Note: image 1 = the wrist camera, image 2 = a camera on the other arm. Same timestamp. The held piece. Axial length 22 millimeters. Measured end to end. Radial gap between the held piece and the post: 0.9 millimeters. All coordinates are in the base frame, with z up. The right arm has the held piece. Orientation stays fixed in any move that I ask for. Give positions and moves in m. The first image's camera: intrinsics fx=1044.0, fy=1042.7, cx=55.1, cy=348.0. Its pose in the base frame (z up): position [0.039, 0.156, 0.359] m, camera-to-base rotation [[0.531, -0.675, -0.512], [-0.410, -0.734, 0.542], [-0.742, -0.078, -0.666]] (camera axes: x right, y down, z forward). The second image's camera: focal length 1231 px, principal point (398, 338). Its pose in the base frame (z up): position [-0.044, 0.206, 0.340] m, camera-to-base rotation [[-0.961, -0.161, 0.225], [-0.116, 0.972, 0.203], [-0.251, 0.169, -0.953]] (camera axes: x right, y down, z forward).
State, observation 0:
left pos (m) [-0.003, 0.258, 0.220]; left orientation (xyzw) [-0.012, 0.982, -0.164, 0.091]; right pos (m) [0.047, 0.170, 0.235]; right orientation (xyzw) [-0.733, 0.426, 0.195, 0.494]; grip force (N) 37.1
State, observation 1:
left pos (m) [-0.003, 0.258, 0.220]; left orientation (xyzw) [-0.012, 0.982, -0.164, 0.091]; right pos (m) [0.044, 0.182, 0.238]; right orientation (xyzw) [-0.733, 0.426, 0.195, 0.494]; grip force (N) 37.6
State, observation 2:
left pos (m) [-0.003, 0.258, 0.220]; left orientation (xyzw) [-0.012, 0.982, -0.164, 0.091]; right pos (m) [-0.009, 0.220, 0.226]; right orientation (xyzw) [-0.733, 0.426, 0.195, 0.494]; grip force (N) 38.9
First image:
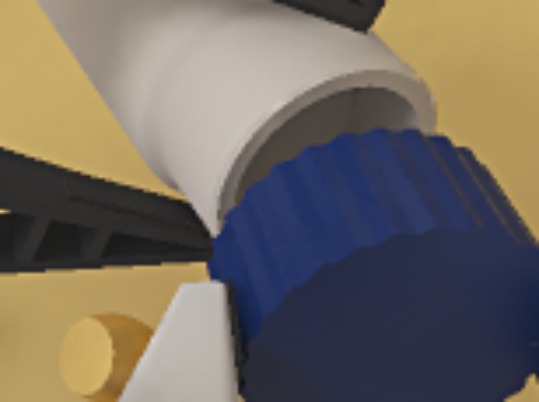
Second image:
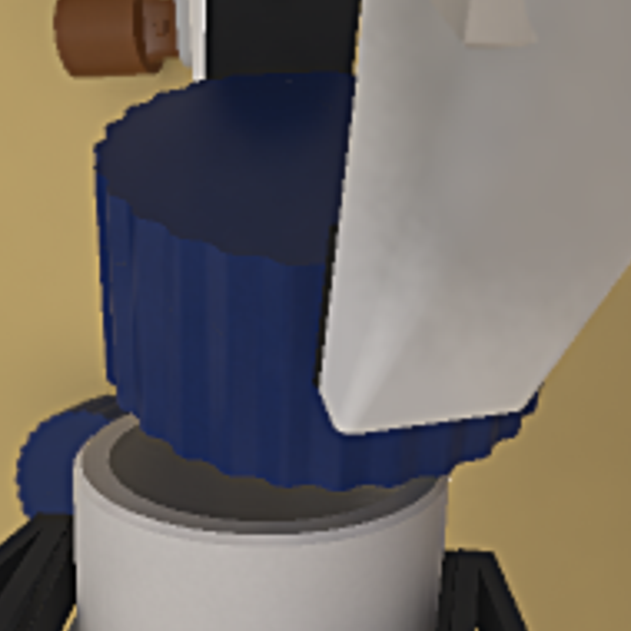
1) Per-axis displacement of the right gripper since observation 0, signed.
[-0.056, 0.050, -0.009]
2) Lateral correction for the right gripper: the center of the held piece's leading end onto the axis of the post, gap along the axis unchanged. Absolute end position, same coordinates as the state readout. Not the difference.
[-0.003, 0.220, 0.229]
